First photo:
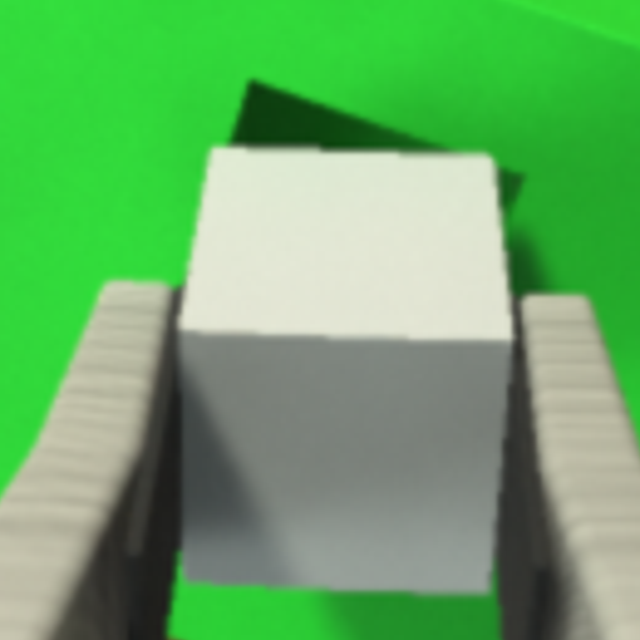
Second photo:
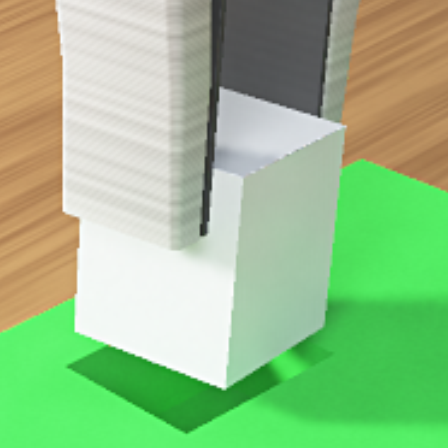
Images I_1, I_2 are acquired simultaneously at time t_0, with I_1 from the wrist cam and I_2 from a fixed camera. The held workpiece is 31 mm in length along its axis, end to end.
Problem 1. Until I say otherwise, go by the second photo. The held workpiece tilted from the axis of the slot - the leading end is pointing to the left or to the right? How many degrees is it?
left, 10 degrees
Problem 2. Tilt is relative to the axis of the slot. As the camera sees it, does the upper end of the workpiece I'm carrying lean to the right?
Yes
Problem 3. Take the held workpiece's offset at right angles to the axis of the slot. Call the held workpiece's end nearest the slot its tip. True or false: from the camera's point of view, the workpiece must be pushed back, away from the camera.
False
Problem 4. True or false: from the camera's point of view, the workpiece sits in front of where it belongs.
False
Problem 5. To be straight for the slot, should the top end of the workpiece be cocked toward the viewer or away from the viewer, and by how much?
Toward the viewer, 3°
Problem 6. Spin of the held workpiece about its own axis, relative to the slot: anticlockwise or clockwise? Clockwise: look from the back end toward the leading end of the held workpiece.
anticlockwise
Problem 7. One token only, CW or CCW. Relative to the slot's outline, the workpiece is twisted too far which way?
CCW
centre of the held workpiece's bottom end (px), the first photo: (348, 272)
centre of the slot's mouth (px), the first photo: (343, 253)
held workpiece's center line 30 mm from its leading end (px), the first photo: (341, 465)
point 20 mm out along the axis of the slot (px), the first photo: (305, 343)
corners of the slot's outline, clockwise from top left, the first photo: (249, 77), (525, 175), (432, 418), (171, 323)
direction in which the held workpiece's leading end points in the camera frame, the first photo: [0.04, -0.35, 0.93]
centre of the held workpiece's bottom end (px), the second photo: (200, 329)
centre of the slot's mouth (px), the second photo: (199, 360)
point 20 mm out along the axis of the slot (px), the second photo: (183, 234)
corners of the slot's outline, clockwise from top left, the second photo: (64, 366), (210, 293), (335, 353), (186, 434)
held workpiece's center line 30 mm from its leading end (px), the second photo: (216, 129)
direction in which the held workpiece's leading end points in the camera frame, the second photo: [-0.07, 0.90, 0.43]
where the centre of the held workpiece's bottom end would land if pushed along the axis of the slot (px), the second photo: (203, 356)
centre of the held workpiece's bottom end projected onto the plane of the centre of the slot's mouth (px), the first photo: (355, 254)
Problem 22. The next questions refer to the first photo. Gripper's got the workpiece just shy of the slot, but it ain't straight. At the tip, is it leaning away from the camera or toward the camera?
Toward
